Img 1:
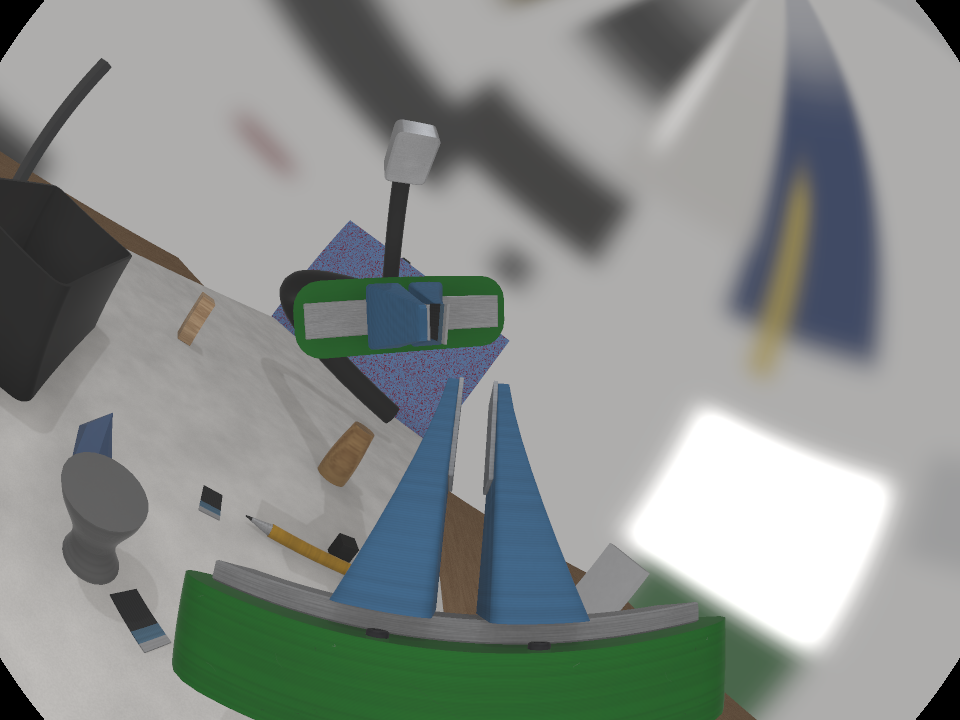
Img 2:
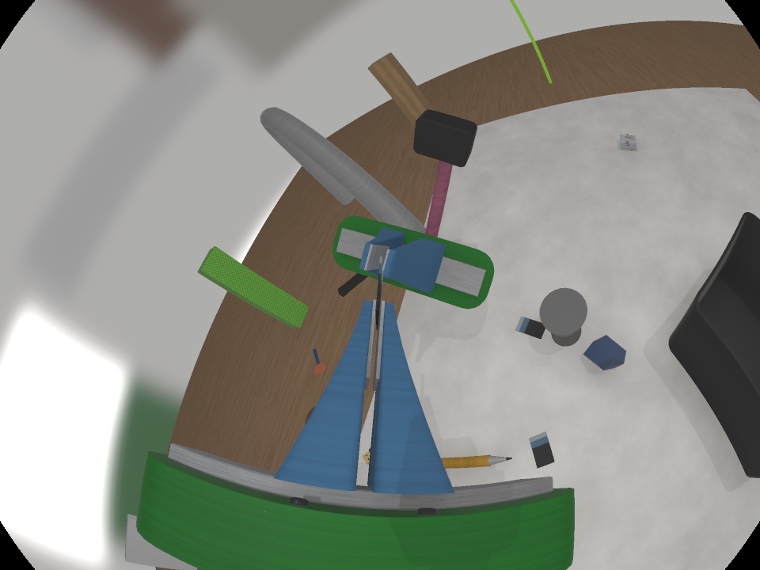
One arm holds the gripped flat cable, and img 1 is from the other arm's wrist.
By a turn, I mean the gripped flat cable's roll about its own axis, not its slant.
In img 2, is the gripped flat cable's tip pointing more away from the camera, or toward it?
away
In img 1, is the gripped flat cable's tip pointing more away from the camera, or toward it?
toward
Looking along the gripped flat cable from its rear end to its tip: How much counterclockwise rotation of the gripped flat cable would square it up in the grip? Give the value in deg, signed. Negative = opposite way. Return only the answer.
-6.2
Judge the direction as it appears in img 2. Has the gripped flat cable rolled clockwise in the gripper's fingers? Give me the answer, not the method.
no
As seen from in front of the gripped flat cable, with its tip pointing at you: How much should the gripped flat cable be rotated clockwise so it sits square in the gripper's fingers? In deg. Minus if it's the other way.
-6.2
